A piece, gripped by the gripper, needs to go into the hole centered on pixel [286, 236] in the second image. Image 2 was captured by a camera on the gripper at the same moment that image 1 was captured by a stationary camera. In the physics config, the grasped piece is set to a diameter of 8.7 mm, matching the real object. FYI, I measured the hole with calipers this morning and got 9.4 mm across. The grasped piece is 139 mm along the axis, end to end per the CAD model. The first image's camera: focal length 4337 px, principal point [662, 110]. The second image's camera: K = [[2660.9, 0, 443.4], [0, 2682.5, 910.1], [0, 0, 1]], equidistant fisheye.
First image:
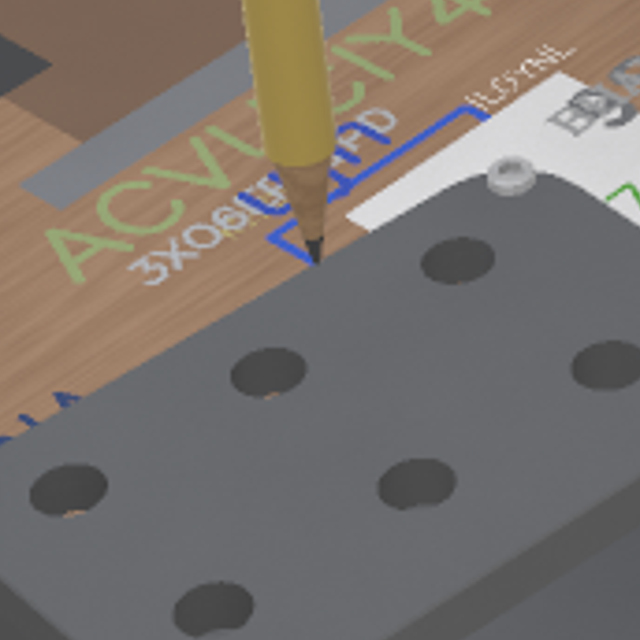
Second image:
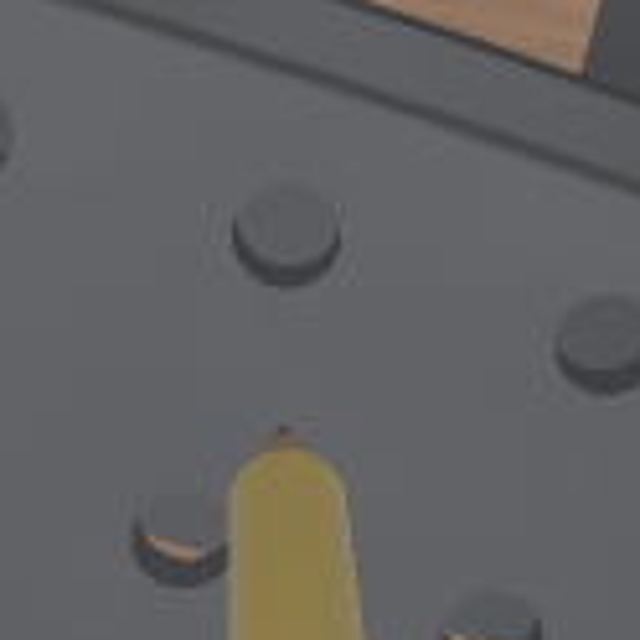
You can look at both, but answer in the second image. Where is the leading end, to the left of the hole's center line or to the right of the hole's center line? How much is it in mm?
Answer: 1.2 mm right
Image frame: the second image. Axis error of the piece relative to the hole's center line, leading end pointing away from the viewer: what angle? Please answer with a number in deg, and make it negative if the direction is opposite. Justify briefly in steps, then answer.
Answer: If it were straight, the piece would be seen about 19° from end-on
It's seen about 19° from end-on
Its back end leans 19 - 19 = 0°
Answer: 0
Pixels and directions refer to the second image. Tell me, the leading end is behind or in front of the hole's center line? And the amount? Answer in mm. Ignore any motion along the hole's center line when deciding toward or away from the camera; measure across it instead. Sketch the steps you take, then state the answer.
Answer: The second image: leading end at [282, 431], hole at [286, 236]
The first image: leading end at [316, 262], hole at [268, 372]
Let g be the gap along the axis, d the offset away from the second image's camera, and s the offset to the right in the second image
s ≈ 1.2 mm
In the second image it looks 15.5 mm out along the axis: 0.26 g + 0.97 d - 0.01 s = 15.5
In the first image it looks 11.7 mm out along the axis: 0.77 g - 0.47 d + 0.43 s = 11.7
Solving: g = 20.9 mm, d = 10.4 mm
Answer: 10.4 mm behind
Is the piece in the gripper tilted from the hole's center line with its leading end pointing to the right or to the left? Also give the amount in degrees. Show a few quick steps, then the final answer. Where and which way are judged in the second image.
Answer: Leading end at [282, 431]
30 mm back along its center line: [291, 570]
If it were straight, that would be at [269, 571]
The difference has a component of 22.2 px to the right
At about 14.35 px/mm, that's 22.2 / 14.35 = 1.5 mm
Its back end leans asin(1.5 / 30) = 3° that way, so its leading end points to the left
Answer: 3° left
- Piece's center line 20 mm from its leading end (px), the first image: [297, 123]
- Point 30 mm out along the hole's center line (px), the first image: [231, 179]
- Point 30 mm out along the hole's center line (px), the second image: [275, 338]
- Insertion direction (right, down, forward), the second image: [-0.03, -0.49, 0.87]
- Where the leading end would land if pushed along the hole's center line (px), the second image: [289, 353]
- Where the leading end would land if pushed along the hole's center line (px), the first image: [340, 395]
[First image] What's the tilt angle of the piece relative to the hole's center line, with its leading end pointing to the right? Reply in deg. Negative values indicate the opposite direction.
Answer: -2
